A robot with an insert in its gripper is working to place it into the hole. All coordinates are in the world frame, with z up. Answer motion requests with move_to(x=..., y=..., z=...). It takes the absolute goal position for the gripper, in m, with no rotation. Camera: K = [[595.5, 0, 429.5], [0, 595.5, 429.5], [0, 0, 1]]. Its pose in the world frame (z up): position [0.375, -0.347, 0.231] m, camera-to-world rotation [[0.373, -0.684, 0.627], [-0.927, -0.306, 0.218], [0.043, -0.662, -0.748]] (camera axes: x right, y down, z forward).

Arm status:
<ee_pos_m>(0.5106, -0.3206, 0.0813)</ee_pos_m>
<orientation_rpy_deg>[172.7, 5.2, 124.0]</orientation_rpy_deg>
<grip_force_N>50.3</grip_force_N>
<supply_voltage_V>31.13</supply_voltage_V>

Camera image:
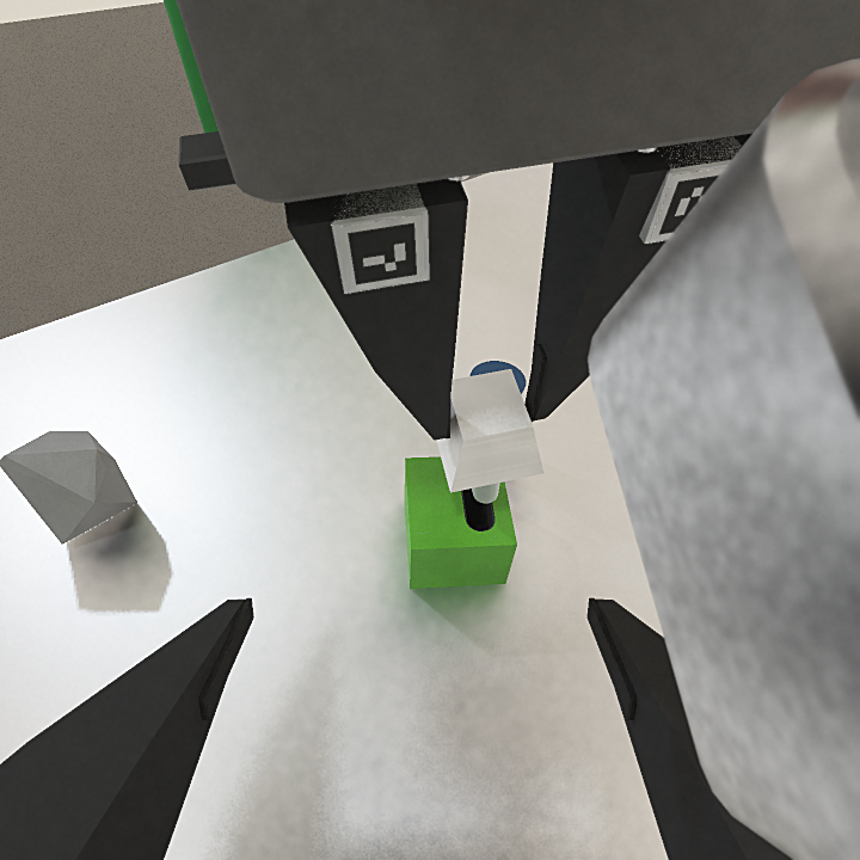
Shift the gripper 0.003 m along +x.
move_to(x=0.5136, y=-0.3206, z=0.0813)

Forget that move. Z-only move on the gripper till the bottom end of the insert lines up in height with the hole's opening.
move_to(x=0.5106, y=-0.3206, z=0.0712)
